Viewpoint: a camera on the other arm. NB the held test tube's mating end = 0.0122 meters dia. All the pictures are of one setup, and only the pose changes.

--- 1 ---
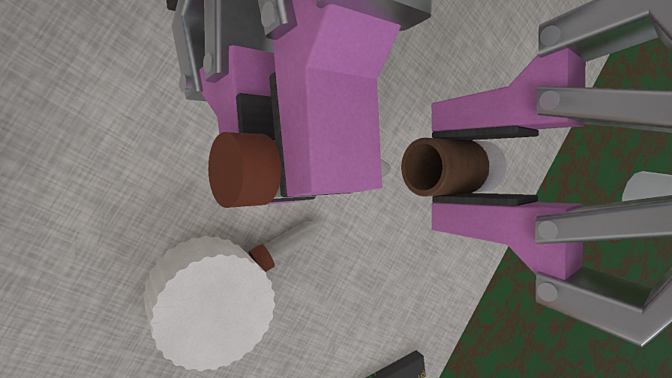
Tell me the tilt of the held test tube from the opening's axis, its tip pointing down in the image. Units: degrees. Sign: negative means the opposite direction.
0
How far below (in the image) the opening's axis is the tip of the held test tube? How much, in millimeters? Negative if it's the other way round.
0
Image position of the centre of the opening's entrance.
(422, 167)
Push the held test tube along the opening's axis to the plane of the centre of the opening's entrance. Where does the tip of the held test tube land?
(422, 168)
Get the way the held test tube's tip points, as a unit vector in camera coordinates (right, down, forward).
[0.76, -0.04, 0.65]

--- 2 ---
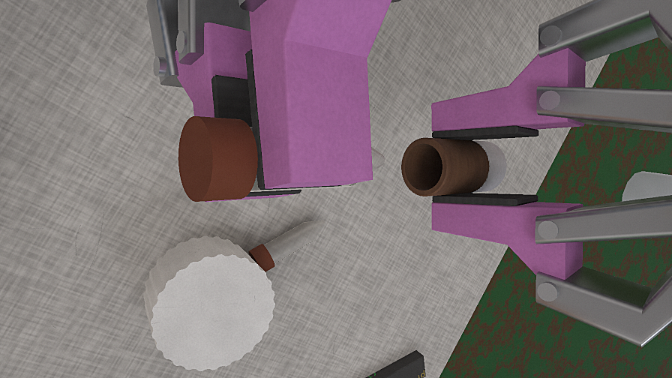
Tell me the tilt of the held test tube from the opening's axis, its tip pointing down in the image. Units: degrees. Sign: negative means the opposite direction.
0
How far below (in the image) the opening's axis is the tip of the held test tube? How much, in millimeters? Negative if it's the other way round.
-2
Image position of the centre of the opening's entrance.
(422, 167)
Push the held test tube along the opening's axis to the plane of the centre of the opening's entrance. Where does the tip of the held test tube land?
(439, 160)
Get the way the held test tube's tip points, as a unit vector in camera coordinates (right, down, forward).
[0.76, -0.04, 0.65]

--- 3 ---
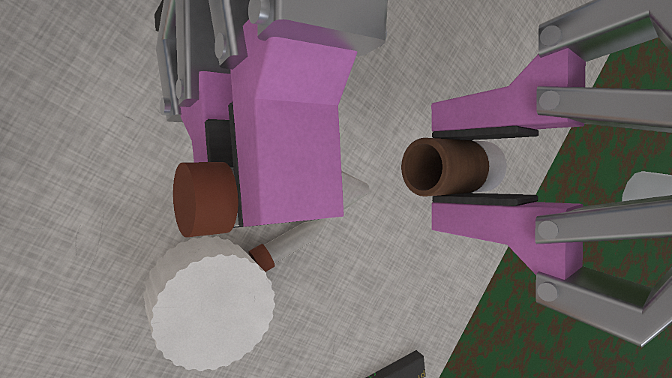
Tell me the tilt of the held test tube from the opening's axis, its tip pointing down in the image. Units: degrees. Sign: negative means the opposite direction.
0
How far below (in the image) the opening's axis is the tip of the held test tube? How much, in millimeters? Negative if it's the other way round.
5
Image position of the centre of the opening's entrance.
(422, 167)
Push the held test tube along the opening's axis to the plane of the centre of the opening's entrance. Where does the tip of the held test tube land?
(418, 186)
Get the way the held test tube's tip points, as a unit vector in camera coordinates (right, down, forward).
[0.81, -0.05, 0.58]
